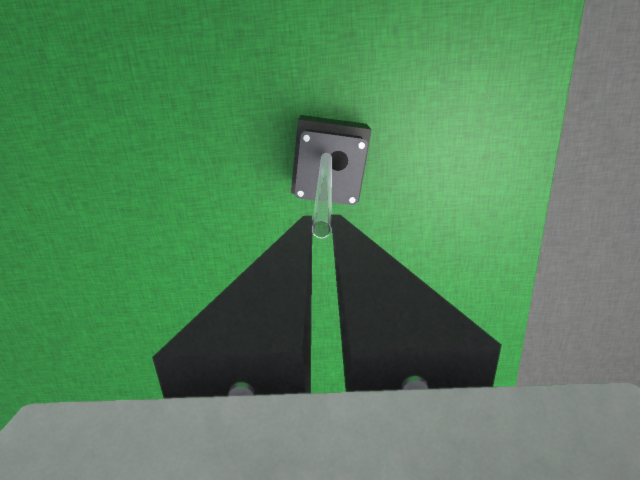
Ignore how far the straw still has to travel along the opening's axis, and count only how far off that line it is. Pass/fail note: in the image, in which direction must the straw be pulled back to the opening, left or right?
Right
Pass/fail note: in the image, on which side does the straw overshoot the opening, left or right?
Left
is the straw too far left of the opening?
yes
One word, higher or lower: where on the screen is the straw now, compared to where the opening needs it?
higher
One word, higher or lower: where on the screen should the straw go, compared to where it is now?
lower
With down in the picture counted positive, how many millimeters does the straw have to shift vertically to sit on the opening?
4 mm
